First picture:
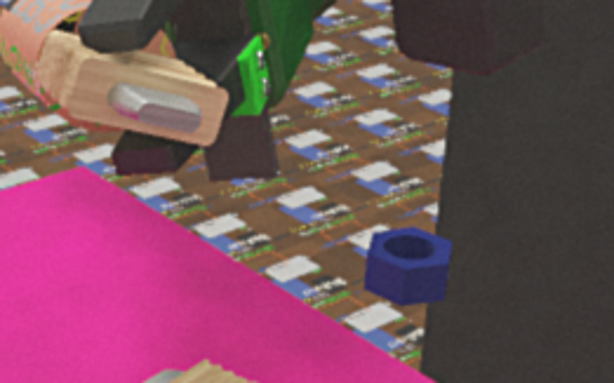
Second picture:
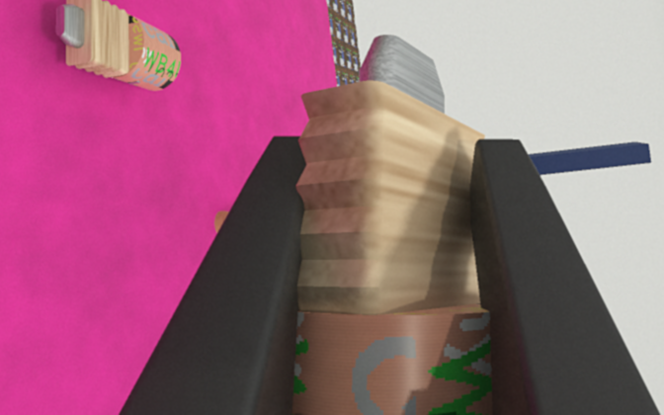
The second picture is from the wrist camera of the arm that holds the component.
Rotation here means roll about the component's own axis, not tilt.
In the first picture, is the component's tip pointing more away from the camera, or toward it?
Toward
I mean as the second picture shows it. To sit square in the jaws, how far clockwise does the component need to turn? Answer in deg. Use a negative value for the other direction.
32
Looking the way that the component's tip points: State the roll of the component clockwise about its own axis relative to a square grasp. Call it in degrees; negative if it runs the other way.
-32
